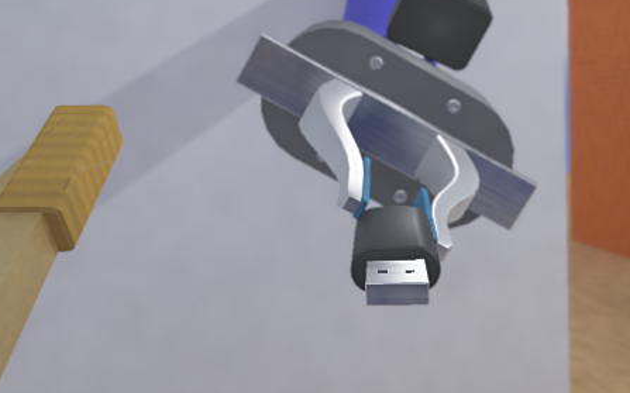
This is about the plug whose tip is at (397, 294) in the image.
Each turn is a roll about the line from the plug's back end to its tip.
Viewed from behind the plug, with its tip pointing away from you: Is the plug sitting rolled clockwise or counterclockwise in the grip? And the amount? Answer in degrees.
clockwise, 30°
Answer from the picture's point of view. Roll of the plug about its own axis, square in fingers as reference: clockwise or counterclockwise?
counterclockwise
